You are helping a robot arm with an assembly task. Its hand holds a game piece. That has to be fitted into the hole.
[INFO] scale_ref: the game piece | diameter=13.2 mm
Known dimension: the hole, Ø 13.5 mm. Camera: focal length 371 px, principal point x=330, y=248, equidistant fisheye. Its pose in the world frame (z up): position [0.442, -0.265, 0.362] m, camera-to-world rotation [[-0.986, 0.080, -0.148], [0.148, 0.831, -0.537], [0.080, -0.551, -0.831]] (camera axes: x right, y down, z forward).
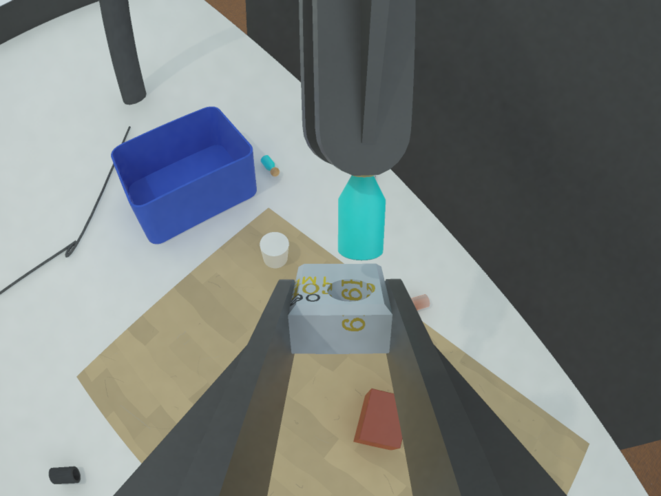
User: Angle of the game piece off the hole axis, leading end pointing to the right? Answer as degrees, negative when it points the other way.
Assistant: -1
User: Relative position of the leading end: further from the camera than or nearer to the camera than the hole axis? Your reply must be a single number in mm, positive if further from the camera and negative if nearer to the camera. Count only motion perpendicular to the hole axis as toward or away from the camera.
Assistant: +2
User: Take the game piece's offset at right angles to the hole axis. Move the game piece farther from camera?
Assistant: No
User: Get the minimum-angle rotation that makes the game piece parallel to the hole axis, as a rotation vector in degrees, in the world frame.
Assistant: [-1, 1, 1]
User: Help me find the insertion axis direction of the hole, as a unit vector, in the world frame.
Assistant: [0.00, 0.56, -0.83]
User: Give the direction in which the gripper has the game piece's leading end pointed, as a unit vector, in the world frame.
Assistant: [0.02, 0.57, -0.82]
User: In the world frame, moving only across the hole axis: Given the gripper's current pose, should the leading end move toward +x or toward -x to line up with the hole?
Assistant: +x
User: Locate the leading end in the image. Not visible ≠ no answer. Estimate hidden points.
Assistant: x=360, y=252
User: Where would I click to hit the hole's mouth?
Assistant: x=349, y=289
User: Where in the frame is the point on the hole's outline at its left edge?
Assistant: x=327, y=289
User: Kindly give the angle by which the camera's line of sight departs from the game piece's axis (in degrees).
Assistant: 68
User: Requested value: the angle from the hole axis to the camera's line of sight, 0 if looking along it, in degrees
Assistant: 60
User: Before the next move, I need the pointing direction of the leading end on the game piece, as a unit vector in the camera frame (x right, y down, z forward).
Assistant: [0.00, 0.93, 0.37]
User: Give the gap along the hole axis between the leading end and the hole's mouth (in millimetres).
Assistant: 11
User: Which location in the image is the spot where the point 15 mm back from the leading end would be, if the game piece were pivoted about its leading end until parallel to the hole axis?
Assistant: x=361, y=202
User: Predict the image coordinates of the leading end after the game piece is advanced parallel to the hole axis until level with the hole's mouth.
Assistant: x=359, y=286
